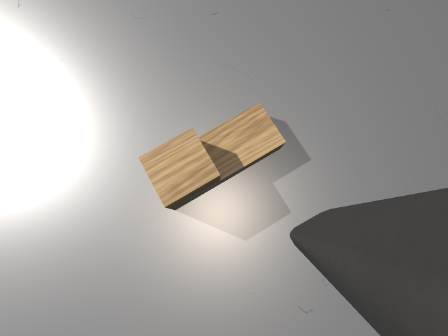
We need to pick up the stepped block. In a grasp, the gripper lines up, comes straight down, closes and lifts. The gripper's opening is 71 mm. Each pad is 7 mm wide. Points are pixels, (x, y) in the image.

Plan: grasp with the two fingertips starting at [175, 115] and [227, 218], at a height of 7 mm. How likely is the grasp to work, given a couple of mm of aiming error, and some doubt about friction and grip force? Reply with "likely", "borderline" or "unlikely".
likely
